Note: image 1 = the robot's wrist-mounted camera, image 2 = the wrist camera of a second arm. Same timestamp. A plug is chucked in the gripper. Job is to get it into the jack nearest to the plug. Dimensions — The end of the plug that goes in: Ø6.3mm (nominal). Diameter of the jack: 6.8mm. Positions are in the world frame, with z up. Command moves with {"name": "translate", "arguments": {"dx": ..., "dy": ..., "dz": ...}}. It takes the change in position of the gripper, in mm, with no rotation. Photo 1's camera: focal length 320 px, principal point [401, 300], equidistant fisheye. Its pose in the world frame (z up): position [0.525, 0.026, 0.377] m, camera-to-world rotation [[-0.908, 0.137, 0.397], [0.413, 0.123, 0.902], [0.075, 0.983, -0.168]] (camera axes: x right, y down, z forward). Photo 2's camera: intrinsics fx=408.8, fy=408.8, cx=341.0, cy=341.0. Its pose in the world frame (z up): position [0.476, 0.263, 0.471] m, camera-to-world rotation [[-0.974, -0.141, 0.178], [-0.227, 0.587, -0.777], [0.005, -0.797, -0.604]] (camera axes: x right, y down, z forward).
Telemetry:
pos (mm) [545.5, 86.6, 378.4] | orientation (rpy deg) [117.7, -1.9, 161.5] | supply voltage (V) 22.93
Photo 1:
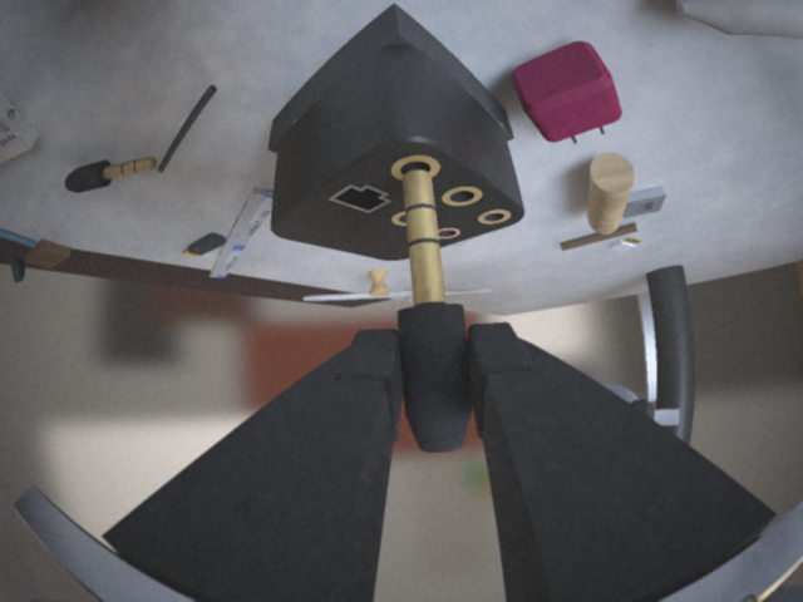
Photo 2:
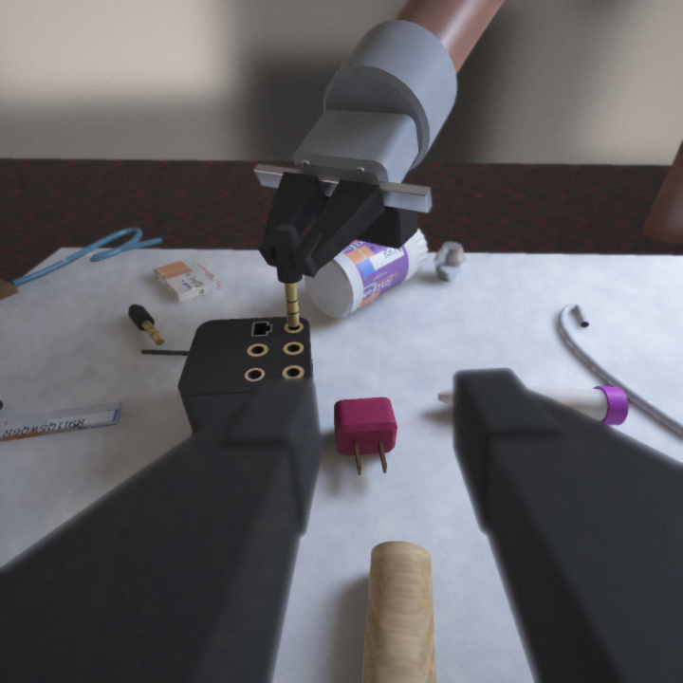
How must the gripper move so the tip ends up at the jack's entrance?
{"name": "translate", "arguments": {"dx": 0.0, "dy": 0.1, "dz": -1.5}}

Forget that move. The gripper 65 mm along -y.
{"name": "translate", "arguments": {"dx": 0.0, "dy": -65.0, "dz": 0.0}}
